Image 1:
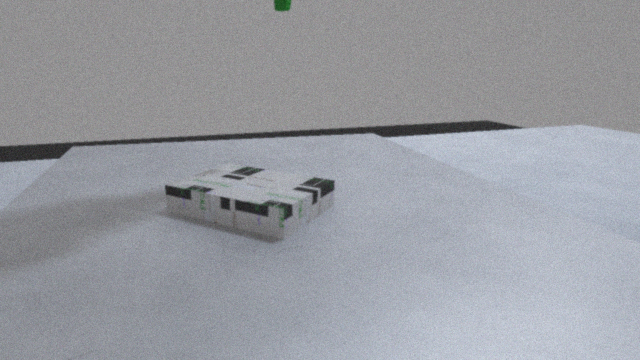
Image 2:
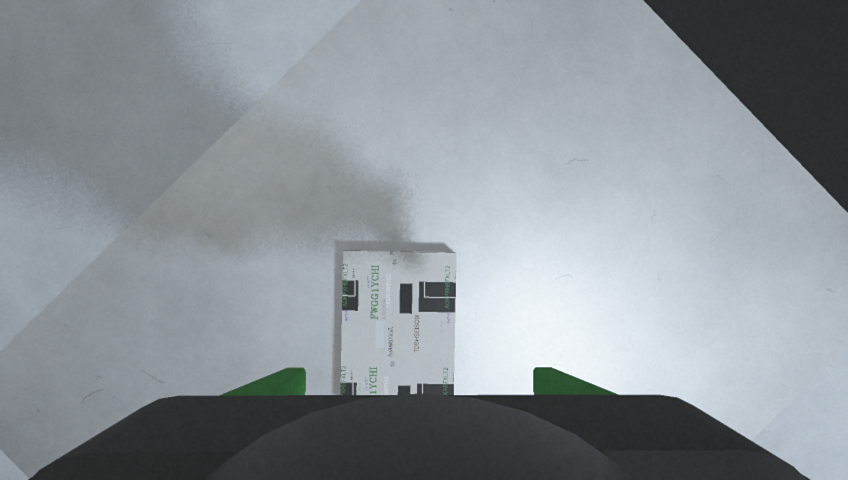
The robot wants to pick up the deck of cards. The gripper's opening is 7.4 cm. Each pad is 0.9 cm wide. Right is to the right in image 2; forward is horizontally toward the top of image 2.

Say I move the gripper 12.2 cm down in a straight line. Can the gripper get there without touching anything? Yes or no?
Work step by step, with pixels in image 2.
Path of the gripper's tip: (419, 381) to (419, 316)
Height above the table: 13.0 cm to 0.8 cm
After 11.3 cm, a finger hits the deck of cards at (354, 312).
Answer: No
